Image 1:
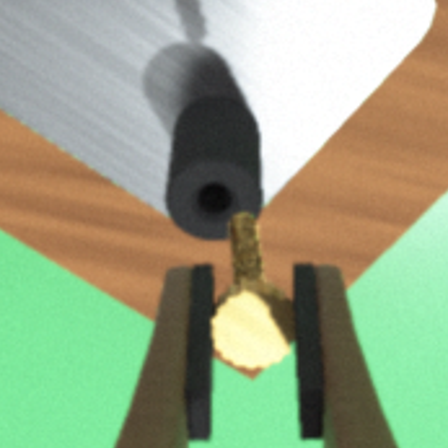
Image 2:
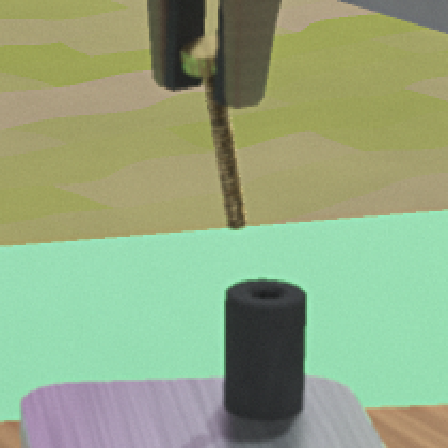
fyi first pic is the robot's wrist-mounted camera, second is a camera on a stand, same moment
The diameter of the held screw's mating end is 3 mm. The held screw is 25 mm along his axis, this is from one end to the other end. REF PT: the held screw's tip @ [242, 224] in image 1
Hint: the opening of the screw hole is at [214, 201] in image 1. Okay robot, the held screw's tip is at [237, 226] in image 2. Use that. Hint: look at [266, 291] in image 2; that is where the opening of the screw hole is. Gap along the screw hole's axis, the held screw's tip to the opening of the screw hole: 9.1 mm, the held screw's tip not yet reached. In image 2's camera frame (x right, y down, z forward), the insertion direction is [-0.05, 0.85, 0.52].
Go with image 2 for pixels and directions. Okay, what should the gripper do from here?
Swing the held screw's tail end 9 degrees right and 8 degrees to the far side, pivoting on its tip. Move the held screw 4.1 mm right. Then slide it straight in.
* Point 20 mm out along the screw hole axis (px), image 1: [210, 305]
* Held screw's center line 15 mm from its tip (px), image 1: [249, 281]
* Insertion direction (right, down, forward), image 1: [-0.04, -0.57, 0.82]
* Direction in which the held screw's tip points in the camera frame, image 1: [-0.08, -0.39, 0.92]
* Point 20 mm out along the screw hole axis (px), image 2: [269, 148]
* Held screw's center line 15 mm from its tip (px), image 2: [220, 121]
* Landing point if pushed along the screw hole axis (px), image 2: [236, 290]
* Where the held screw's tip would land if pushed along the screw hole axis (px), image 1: [242, 182]
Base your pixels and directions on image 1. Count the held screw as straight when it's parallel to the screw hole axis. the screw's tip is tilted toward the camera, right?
no
